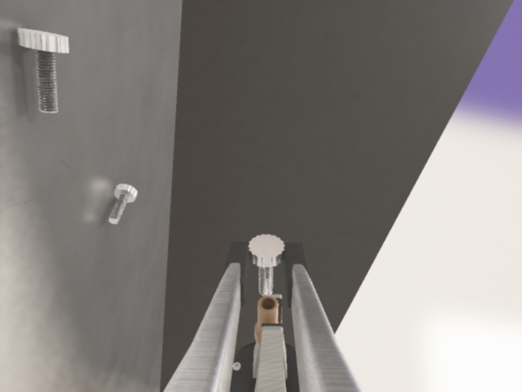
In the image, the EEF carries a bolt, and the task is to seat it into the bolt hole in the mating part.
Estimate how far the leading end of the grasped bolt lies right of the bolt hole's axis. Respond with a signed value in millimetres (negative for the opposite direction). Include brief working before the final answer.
Tip at (265, 290), bolt hole at (268, 303)
Gap along the axis ≈ 2.9 mm
Pushed straight in, it lands at (265, 295)
Its miss has a component of 2.4 px left
Scale that way ≈ 2.29 px/mm
Offset = 2.4 / 2.29 = 1.0 mm
Answer: -1.0
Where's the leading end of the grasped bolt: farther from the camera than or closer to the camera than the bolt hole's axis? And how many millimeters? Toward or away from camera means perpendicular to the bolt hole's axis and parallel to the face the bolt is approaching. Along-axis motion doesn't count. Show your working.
Tip at (265, 290), bolt hole at (268, 303)
Gap along the axis ≈ 2.9 mm
Pushed straight in, it lands at (265, 295)
Its miss has a component of 8.0 px farther from the camera
Scale that way ≈ 1.85 px/mm
Offset = 8.0 / 1.85 = 4.3 mm
Answer: 4.3 mm farther
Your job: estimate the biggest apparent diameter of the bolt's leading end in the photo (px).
13
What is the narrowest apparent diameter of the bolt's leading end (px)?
10
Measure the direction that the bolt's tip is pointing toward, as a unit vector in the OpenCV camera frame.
[0.00, 0.84, 0.54]
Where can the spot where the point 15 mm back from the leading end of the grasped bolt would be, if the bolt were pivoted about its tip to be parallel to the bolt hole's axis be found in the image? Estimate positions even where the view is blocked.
(266, 266)
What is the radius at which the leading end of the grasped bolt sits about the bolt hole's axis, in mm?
4.5
